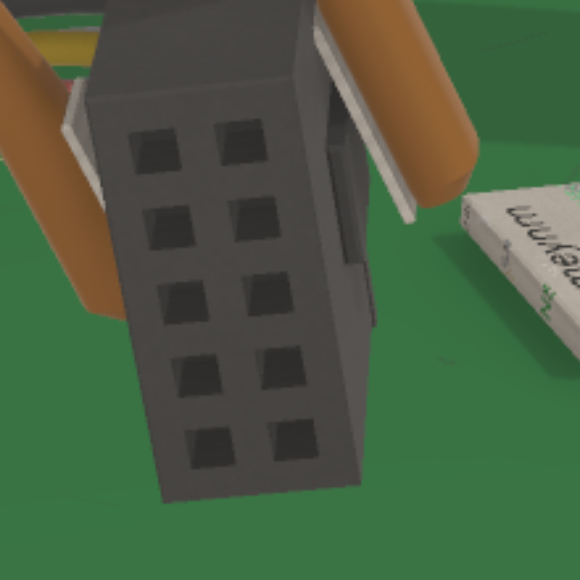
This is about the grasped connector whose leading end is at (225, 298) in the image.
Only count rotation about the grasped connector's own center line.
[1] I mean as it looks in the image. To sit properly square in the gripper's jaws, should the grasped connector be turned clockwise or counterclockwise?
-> counterclockwise
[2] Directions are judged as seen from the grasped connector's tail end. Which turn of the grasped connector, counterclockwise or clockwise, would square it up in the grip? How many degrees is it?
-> 16° clockwise
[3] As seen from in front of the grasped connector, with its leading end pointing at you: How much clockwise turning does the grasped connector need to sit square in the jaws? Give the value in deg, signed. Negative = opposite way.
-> -16
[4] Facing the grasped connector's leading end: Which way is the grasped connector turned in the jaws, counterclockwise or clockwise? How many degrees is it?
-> 16° clockwise
